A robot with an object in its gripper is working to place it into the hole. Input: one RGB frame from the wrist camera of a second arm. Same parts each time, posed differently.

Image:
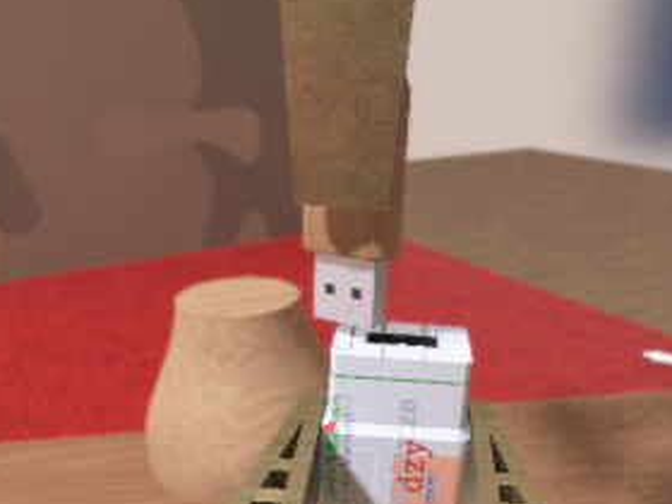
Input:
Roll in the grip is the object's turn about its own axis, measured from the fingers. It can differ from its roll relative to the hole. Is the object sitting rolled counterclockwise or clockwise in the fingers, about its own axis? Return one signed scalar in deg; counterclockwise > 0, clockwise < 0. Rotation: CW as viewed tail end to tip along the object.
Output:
-27
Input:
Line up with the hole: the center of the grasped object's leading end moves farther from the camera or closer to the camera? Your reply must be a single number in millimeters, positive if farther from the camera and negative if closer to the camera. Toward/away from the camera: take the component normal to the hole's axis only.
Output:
-0.3
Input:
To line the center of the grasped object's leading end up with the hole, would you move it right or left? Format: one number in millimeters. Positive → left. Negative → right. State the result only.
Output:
-9.7
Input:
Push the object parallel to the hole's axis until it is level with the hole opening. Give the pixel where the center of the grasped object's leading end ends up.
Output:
(348, 336)

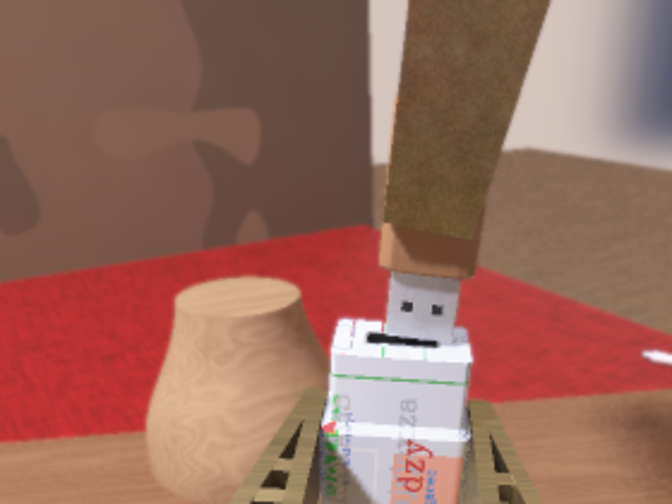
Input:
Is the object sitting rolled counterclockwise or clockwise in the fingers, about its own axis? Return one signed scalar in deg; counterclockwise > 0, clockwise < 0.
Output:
-3
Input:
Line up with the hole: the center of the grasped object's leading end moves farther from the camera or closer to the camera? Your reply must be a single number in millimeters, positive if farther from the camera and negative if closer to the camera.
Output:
-0.2
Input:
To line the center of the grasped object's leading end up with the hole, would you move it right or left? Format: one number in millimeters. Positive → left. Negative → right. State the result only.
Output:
2.9
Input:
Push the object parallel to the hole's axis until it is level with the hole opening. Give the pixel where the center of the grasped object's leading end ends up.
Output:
(418, 340)
